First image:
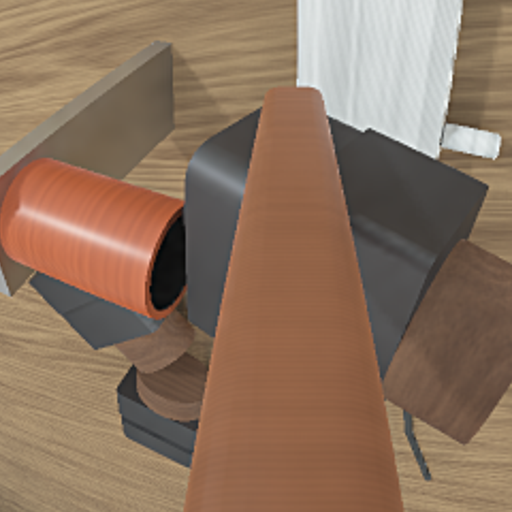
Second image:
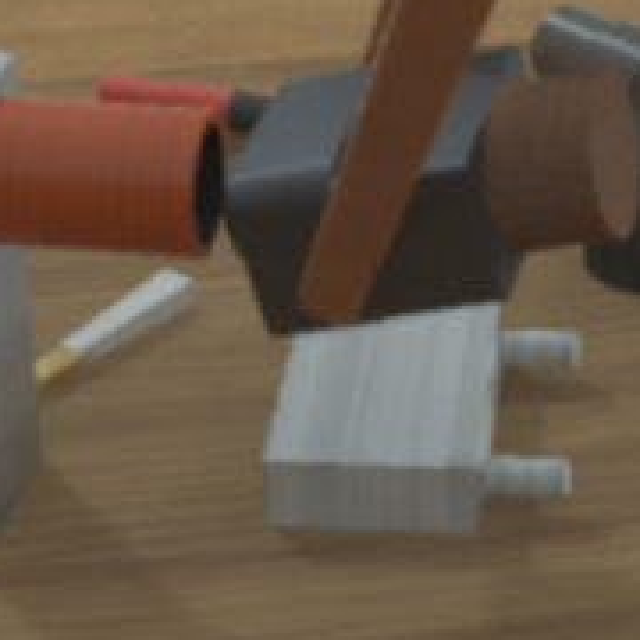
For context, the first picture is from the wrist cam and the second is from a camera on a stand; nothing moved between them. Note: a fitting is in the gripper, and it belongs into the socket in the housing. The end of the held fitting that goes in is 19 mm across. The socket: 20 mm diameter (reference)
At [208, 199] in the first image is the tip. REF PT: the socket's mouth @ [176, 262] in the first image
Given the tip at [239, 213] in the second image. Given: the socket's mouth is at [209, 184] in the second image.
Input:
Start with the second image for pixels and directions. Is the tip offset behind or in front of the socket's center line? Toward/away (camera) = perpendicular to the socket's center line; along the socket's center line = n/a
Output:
behind

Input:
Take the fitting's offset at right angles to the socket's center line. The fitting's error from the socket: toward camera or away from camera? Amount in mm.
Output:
Away from camera, 13.0 mm.

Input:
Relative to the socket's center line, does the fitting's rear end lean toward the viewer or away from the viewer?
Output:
toward

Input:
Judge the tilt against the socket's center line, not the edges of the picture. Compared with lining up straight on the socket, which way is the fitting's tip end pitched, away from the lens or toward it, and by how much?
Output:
Away from the lens, 9°

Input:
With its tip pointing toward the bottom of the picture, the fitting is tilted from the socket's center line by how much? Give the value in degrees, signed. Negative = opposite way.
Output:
12

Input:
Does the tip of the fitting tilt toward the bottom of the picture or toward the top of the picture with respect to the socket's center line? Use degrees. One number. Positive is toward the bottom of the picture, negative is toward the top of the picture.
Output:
12

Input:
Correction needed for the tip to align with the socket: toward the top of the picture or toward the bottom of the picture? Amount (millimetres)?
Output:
4.5 mm up

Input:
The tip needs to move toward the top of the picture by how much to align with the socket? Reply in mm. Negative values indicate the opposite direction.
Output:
4.5
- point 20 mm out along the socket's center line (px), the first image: [269, 294]
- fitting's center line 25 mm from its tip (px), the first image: [313, 260]
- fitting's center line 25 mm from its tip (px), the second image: [380, 190]
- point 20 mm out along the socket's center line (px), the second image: [330, 192]
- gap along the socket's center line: 2.4 mm
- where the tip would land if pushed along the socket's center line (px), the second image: [225, 212]
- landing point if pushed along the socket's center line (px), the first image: [197, 196]

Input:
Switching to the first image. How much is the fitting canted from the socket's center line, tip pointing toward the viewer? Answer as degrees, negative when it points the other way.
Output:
-9
